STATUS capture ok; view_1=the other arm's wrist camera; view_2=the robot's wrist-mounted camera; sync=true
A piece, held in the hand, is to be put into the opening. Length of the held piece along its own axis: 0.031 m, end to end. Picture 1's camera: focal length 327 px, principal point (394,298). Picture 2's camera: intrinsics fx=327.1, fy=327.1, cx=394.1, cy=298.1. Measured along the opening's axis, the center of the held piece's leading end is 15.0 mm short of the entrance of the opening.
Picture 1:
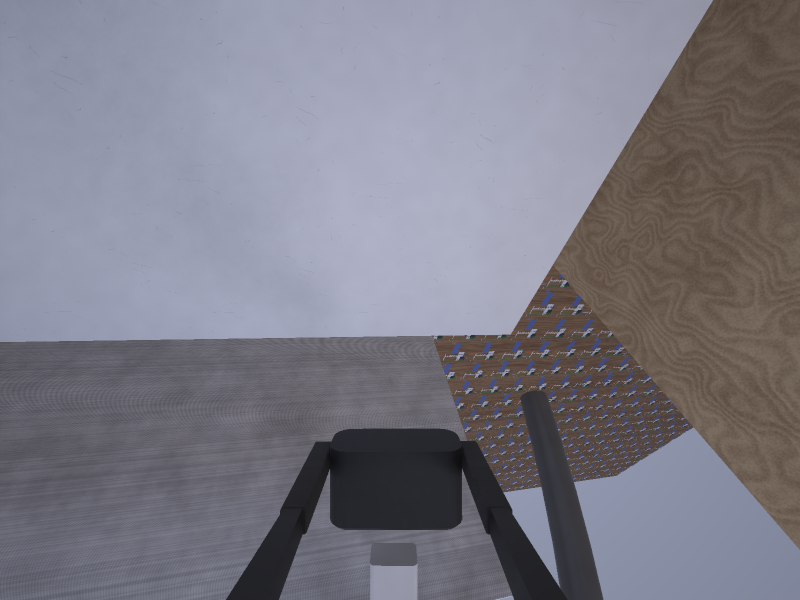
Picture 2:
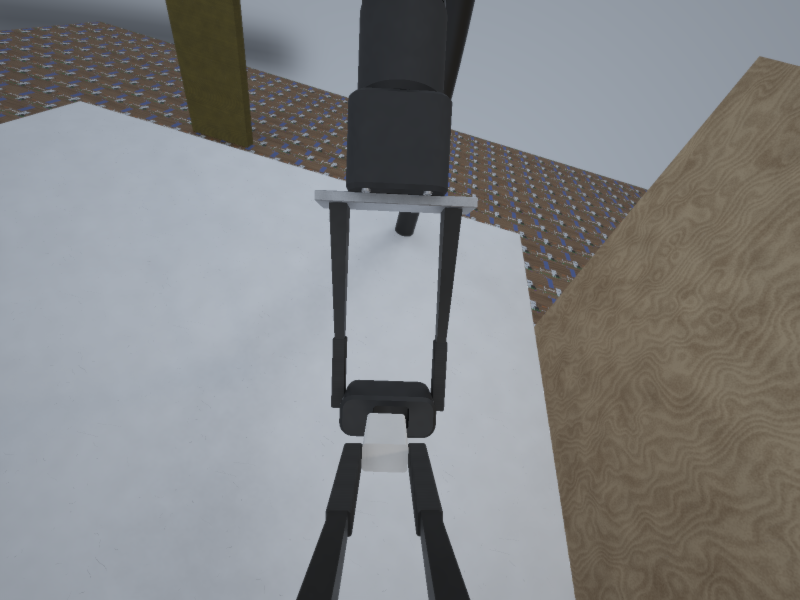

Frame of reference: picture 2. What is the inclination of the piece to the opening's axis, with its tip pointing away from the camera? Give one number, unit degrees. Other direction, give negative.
-1
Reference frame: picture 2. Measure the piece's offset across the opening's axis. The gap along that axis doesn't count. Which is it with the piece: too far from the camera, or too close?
Too close to the camera, 2.3 mm.
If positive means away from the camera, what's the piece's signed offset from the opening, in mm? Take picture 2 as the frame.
-2.3 mm
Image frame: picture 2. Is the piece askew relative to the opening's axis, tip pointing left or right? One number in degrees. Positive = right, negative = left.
0
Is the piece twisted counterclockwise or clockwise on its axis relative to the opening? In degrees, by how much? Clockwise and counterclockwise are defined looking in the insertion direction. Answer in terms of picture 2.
0 deg
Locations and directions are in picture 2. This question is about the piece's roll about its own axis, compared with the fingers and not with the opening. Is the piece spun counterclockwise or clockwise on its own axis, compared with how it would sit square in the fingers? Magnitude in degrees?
2 deg clockwise
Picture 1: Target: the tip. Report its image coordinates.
(393,553)
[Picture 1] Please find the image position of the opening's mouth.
(399,514)
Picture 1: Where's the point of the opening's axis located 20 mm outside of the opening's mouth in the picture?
(400,561)
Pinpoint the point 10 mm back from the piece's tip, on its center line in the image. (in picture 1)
(393,577)
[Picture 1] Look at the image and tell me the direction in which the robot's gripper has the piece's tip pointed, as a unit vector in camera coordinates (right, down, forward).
[0.00, -1.00, -0.01]
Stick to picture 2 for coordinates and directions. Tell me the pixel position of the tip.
(385,425)
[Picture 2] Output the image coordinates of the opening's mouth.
(390,417)
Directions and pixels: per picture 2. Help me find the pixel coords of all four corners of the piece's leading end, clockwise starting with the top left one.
(367,412), (405,414), (404,437), (366,436)
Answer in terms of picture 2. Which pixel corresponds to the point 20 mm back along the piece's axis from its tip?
(385,444)
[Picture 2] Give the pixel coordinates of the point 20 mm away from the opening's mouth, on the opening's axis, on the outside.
(391,433)
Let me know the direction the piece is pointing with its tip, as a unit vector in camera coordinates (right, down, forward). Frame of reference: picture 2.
[-0.01, -0.06, 1.00]
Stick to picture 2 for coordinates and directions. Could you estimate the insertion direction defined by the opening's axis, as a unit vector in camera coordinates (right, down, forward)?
[-0.02, -0.04, 1.00]
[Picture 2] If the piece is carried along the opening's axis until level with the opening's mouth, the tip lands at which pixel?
(386,413)
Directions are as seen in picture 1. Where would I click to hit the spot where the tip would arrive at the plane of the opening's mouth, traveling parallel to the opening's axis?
(393,517)
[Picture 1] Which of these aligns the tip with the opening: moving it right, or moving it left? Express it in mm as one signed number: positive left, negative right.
-2.7
